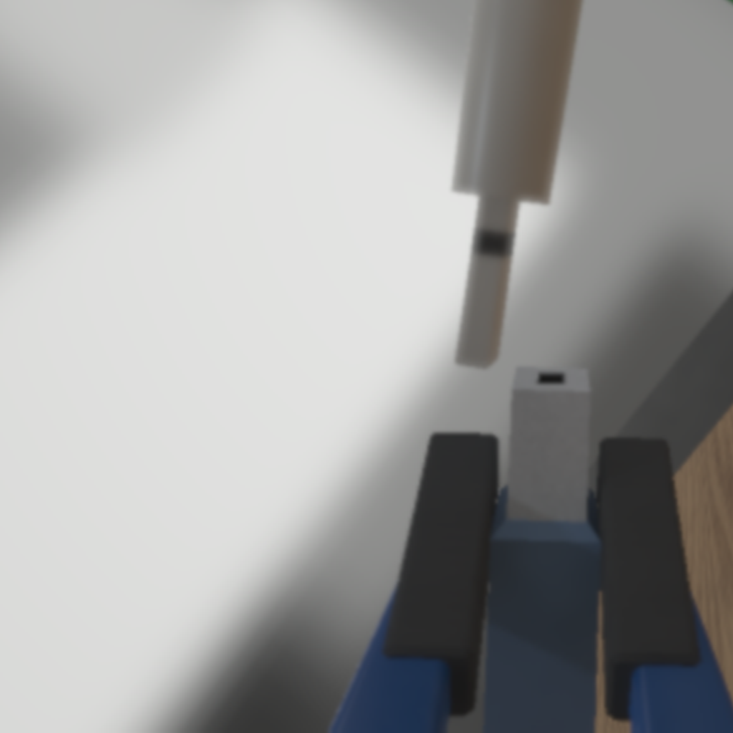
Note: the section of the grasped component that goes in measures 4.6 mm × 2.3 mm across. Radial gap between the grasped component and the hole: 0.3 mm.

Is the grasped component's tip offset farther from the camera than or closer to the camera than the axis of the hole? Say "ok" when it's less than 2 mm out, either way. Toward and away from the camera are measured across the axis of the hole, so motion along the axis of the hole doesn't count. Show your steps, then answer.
Tip at (477, 361), hole at (551, 378)
Gap along the axis ≈ 8.3 mm
Pushed straight in, it lands at (472, 476)
Its miss has a component of 96.1 px closer to the camera
Scale that way ≈ 3.16 px/mm
Offset = 96.1 / 3.16 = 30.4 mm
So: Closer
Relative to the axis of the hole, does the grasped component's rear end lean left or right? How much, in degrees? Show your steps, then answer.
Tip at (477, 361)
20 mm back along its center line: (514, 95)
If it were straight, that would be at (487, 91)
The difference has a component of 26.8 px right
At about 13.23 px/mm, that's 26.8 / 13.23 = 2.0 mm
Its rear end leans asin(2.0 / 20) = 6° that way, so its tip points left
So: 6° right
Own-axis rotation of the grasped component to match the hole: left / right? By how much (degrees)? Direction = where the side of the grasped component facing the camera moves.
6° right
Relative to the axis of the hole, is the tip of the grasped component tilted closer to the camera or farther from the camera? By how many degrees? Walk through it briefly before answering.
If it were straight, the grasped component would be seen about 78° from end-on
It's seen about 80° from end-on
Its rear end leans 80 - 78 = 2° farther from the camera, so its tip points closer to the camera
So: 2° closer
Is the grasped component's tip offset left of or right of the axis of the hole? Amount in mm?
6.6 mm left
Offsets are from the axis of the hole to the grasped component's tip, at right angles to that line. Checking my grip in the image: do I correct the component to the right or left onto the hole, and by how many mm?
Right, 6.6 mm
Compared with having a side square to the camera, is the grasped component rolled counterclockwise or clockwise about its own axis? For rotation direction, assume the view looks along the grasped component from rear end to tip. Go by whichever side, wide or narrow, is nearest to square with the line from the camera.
Clockwise
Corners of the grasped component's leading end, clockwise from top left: (454, 364), (467, 355), (497, 359), (486, 369)
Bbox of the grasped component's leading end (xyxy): [454, 355, 497, 369]
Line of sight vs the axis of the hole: 77°
